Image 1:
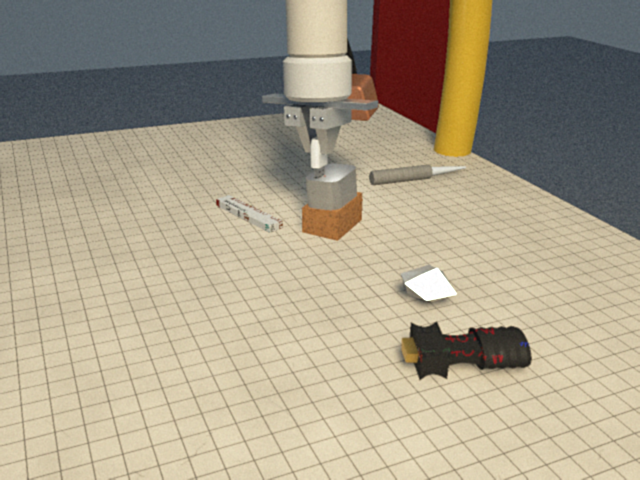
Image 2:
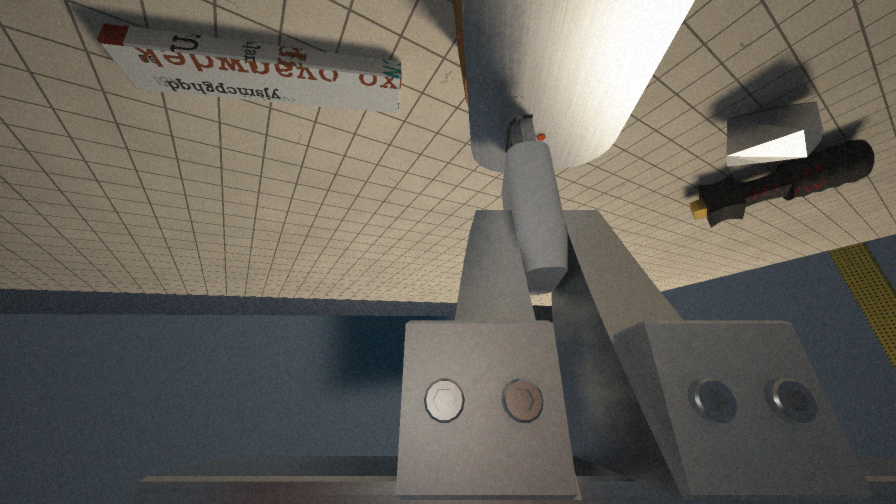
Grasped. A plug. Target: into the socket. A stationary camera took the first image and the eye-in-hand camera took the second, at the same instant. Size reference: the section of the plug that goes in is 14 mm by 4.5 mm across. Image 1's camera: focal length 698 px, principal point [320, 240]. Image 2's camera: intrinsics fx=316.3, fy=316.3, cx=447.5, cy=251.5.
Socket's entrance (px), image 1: [319, 175]
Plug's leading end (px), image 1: [319, 175]
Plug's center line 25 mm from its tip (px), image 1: [318, 148]
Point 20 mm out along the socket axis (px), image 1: [317, 154]
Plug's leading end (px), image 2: [517, 141]
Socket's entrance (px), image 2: [517, 138]
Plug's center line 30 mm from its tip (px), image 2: [536, 258]
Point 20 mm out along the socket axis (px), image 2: [525, 214]
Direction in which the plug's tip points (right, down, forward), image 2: [-0.03, -0.91, 0.41]
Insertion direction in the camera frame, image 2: [-0.01, -0.94, 0.35]
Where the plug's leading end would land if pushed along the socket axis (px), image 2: [517, 139]
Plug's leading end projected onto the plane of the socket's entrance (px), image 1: [319, 175]
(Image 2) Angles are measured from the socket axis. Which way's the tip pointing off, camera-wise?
Away from the camera.
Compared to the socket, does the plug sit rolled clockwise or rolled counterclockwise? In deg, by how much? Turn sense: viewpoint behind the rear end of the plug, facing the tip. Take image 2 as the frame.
Clockwise, 1°
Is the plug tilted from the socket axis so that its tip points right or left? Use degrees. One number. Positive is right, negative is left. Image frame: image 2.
-2
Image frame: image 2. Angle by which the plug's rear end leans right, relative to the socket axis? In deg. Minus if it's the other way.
2
